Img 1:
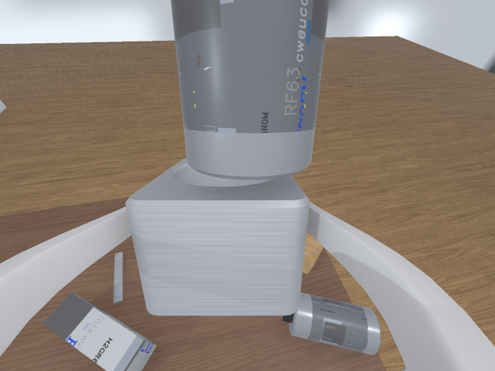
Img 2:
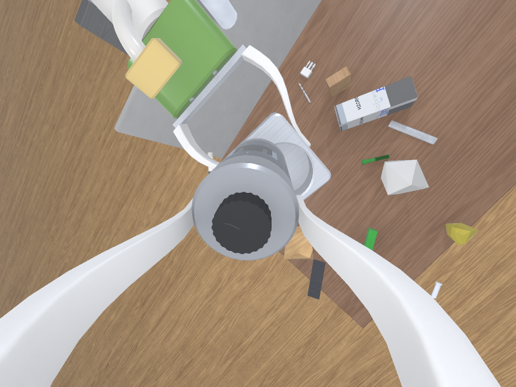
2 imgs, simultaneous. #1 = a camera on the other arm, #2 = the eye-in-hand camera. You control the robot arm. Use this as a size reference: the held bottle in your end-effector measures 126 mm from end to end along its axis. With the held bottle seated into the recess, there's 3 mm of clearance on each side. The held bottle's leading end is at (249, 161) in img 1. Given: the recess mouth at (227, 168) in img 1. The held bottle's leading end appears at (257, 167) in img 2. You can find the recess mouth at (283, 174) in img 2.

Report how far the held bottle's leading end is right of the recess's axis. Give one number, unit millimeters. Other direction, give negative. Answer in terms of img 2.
-26
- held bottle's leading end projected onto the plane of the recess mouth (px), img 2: (257, 164)
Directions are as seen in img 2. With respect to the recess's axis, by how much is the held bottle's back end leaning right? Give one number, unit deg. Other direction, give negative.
-1
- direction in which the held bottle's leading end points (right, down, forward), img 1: [0.00, 0.94, 0.35]
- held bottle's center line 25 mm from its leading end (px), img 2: (255, 173)
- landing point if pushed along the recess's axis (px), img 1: (248, 181)
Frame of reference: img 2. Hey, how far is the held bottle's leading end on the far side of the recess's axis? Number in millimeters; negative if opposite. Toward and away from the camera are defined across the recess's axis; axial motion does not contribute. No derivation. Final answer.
-13
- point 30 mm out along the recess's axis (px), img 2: (285, 183)
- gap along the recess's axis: 10 mm
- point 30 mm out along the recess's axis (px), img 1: (226, 118)
